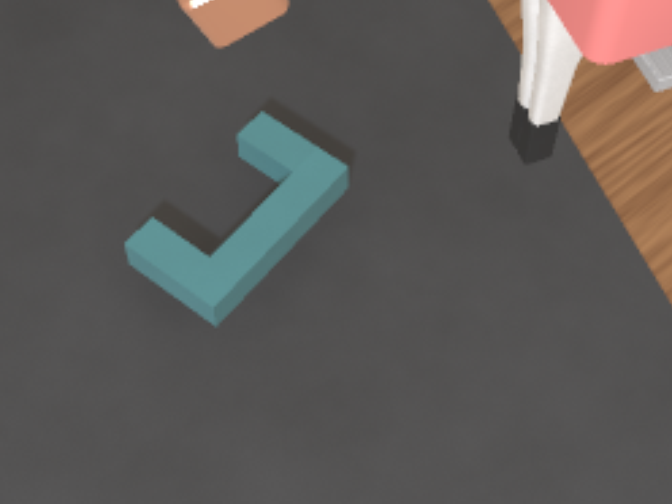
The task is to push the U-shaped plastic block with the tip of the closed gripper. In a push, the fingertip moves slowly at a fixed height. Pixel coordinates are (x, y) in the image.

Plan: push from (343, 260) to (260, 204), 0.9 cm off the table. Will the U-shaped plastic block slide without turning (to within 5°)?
No.
